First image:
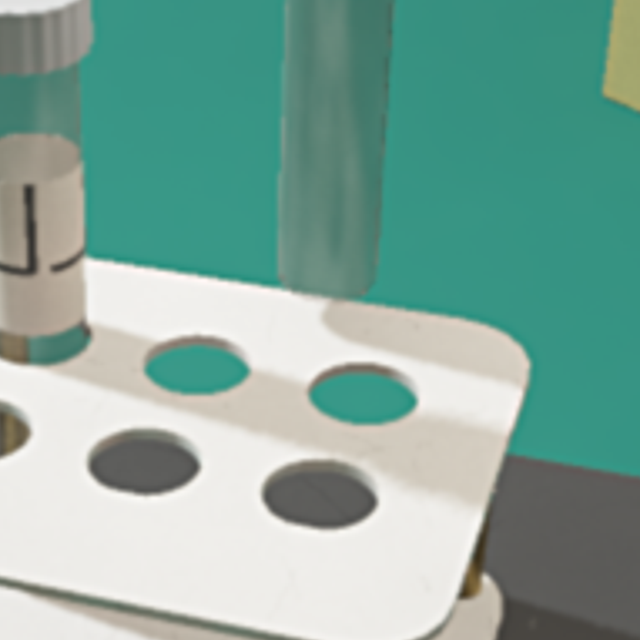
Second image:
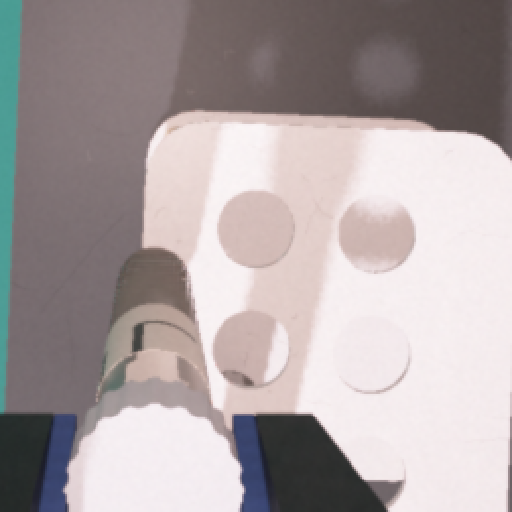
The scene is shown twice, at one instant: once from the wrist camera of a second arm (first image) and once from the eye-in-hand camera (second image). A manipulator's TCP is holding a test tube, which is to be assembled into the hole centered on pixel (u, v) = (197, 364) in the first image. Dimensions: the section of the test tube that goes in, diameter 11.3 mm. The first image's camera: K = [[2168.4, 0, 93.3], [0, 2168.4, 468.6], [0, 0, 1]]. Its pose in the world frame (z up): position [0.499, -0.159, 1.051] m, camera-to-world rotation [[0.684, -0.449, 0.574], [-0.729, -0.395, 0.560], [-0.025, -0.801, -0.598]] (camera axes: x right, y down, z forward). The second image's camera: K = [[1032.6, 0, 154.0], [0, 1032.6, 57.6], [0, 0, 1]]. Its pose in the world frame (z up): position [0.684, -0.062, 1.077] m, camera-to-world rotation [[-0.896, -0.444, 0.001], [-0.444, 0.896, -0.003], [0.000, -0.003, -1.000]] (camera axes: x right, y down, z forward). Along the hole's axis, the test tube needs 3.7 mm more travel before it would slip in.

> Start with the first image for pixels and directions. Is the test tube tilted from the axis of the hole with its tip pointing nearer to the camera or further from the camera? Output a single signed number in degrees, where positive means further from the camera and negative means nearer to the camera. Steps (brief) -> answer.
If it were straight, the test tube would be seen about 58° from end-on
It's seen about 58° from end-on
Its tail end leans 58 - 58 = 0°
So: 0

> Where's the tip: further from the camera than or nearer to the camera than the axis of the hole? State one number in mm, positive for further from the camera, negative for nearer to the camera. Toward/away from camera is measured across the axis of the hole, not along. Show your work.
The first image: tip at (326, 279), hole at (197, 364)
The second image: tip at (154, 282), hole at (250, 349)
Let g be the gap along the axis, d the offset away from the first image's camera, and s the offset to the right in the first image
s ≈ 14.3 mm
In the first image it looks 9.7 mm out along the axis: 0.83 g + 0.56 d - 0.02 s = 9.7
In the second image it looks -10.7 mm across the axis (right is positive): -0.99 d + 0.1 s = -10.7
Solving: g = 3.8 mm, d = 12.3 mm
So: +12.3
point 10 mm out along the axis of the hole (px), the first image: (197, 287)
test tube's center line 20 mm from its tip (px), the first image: (334, 122)
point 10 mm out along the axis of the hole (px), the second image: (257, 368)
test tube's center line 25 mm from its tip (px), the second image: (154, 324)
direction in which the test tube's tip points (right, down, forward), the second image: [0.00, 0.00, 1.00]
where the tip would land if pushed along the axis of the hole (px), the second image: (154, 277)
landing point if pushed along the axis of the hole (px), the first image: (325, 307)
